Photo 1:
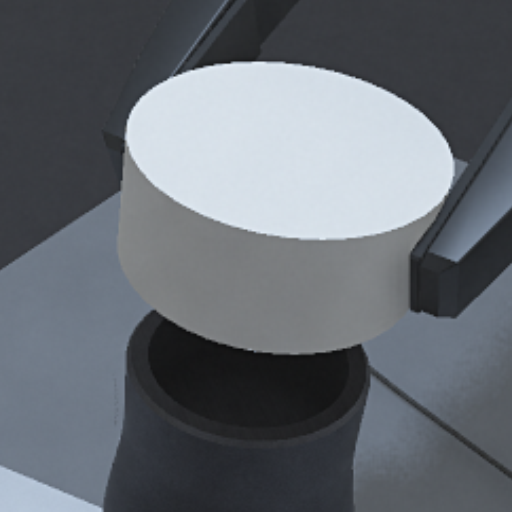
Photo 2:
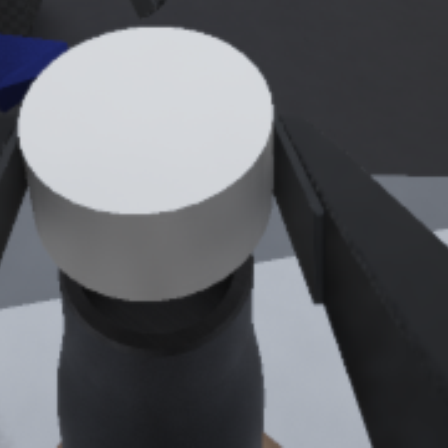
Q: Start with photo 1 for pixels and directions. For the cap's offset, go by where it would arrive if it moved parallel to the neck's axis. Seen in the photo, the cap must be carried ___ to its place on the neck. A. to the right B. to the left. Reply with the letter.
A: B
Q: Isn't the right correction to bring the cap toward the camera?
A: Yes
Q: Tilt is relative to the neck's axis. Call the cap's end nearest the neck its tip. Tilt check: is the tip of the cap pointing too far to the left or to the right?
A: left
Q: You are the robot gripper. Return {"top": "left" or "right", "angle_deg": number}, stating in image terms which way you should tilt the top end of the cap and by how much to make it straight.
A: {"top": "left", "angle_deg": 2}
